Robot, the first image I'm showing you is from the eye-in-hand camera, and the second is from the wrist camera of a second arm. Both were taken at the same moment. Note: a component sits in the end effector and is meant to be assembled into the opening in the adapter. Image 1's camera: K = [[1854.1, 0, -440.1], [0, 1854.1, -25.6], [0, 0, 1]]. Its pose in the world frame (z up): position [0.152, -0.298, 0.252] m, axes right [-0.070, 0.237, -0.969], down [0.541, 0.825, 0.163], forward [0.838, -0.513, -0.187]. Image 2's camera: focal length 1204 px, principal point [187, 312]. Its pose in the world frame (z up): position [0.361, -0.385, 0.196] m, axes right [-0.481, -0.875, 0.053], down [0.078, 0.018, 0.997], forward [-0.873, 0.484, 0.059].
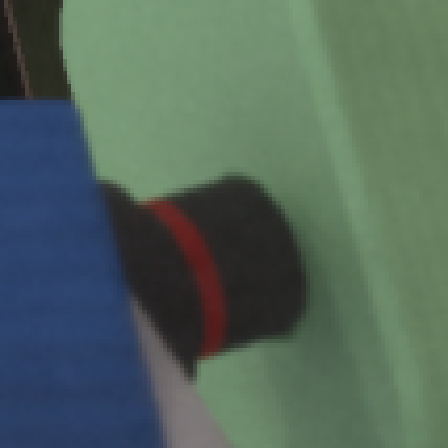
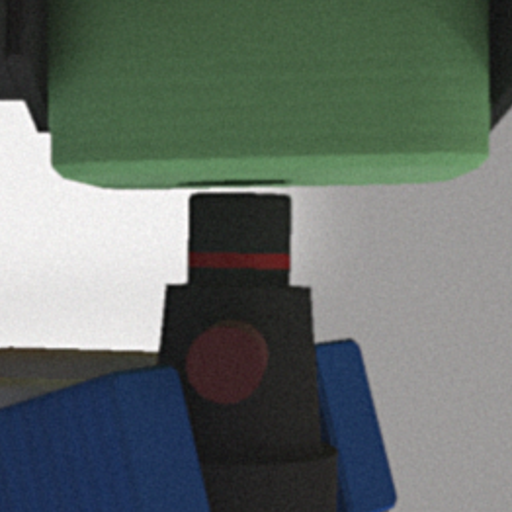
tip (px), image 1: [259, 253]
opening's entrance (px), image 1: [254, 257]
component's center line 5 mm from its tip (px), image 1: [188, 275]
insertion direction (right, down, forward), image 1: [0.96, -0.19, 0.19]
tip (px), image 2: [240, 194]
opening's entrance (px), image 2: [234, 183]
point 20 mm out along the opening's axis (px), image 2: [238, 393]
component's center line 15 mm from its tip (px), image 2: [236, 348]
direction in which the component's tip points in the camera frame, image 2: [0.02, -1.00, -0.05]
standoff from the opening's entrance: 1.0 mm
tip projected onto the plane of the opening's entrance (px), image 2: [240, 184]
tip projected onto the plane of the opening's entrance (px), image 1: [273, 250]
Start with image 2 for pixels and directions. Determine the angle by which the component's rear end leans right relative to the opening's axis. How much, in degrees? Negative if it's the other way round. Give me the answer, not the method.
-2
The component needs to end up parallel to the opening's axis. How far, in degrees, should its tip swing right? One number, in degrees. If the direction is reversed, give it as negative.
-2
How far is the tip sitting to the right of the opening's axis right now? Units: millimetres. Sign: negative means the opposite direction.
0.6
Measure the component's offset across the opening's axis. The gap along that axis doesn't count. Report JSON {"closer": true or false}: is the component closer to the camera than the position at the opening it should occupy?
{"closer": false}
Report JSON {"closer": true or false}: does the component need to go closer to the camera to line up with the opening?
{"closer": true}
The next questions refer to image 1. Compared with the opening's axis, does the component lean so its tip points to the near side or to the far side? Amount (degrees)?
1° to the near side
